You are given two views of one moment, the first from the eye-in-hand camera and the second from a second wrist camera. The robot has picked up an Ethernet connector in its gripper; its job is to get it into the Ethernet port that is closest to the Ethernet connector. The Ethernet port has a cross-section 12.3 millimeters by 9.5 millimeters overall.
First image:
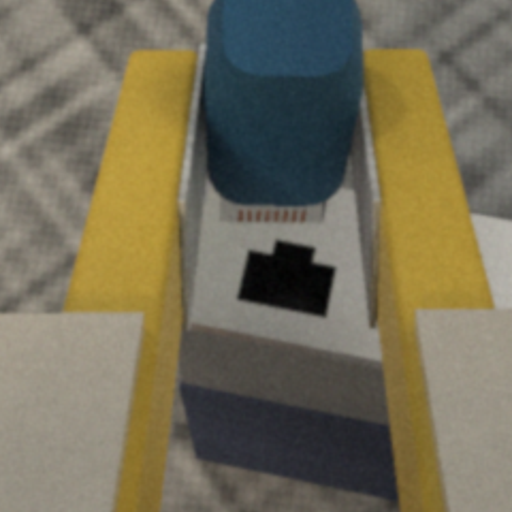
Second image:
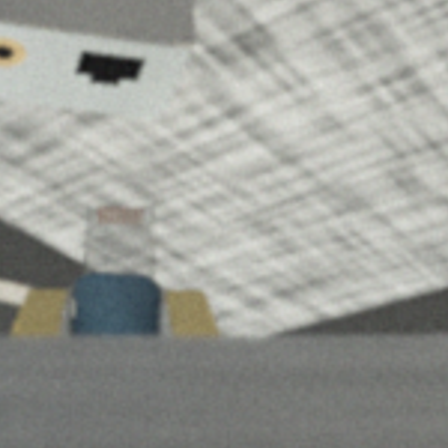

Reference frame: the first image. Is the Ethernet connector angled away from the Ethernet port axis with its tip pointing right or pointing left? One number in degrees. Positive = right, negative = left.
-2

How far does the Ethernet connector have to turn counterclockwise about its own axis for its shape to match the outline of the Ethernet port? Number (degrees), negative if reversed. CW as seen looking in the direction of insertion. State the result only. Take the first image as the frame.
-12

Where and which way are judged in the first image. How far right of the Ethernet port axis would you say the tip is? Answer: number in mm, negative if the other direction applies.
-1.9

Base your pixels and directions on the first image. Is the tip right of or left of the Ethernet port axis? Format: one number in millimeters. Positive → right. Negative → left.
-1.9

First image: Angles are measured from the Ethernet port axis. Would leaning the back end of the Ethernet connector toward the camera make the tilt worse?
Yes

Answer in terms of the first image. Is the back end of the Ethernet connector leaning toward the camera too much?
Yes

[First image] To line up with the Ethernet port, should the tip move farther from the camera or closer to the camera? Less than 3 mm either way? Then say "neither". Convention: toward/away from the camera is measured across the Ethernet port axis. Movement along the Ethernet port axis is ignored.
neither

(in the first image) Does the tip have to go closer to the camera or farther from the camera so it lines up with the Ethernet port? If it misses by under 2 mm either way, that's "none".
none

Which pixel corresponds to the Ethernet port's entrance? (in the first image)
[286, 283]

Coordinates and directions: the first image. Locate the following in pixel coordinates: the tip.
[271, 196]

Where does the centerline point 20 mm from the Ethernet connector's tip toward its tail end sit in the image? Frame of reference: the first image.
[278, 122]

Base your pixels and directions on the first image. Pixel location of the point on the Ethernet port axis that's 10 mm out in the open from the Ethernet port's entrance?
[287, 256]

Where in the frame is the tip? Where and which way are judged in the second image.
[121, 214]

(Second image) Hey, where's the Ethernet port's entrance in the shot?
[110, 66]

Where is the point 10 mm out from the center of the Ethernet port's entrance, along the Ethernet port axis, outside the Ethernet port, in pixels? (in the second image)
[110, 111]

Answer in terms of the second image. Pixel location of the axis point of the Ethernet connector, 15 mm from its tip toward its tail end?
[117, 291]

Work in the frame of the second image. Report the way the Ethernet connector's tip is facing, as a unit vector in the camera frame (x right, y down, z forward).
[0.04, -0.90, 0.44]

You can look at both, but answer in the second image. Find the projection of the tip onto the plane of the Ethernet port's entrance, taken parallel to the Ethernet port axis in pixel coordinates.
[120, 62]

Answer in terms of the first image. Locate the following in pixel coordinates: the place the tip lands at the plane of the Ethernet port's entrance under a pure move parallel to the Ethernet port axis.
[272, 291]

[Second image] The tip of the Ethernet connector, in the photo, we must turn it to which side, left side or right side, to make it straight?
left

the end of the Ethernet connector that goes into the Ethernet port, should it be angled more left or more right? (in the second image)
left
